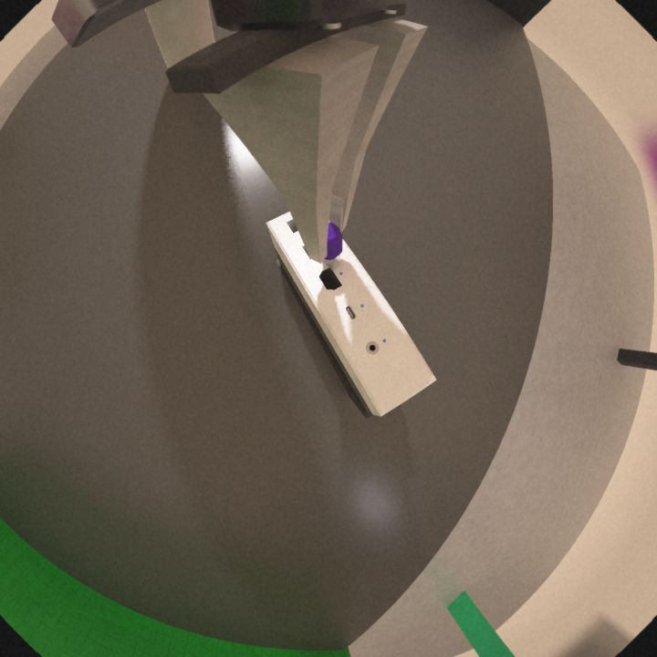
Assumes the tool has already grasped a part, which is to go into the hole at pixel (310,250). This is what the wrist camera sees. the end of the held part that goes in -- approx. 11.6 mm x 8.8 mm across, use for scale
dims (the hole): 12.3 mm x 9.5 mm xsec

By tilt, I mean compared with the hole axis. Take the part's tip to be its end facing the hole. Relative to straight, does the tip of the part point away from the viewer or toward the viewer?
toward
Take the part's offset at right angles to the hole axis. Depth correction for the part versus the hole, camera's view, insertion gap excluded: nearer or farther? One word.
farther
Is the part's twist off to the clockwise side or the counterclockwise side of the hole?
counterclockwise
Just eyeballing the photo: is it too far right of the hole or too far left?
It's too far right.
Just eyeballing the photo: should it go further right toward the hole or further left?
It should go further left.
